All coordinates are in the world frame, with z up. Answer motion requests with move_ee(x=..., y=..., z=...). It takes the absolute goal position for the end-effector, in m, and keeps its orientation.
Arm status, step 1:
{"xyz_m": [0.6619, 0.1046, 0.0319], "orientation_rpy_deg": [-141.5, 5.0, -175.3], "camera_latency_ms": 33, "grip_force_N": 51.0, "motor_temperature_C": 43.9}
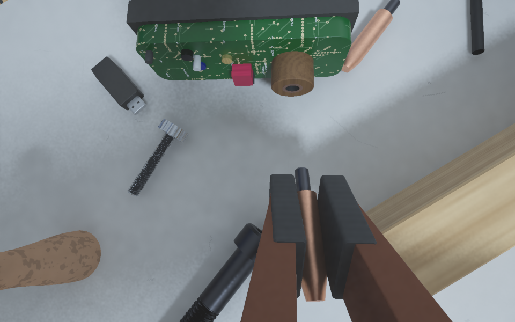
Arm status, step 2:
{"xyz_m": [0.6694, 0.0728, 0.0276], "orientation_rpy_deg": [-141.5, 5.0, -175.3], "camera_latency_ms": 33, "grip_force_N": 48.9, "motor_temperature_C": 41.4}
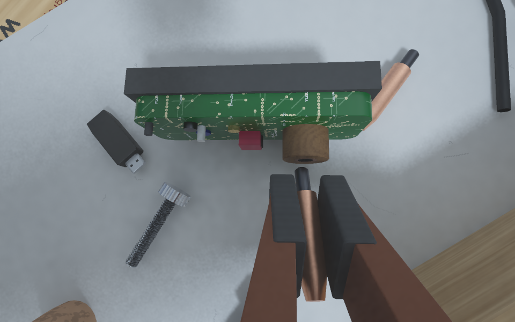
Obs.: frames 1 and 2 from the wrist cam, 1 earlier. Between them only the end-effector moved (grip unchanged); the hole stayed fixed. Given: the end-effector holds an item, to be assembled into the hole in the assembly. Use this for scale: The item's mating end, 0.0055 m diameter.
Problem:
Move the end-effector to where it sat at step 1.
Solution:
move_ee(x=0.6619, y=0.1046, z=0.0319)
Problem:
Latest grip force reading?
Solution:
48.9 N
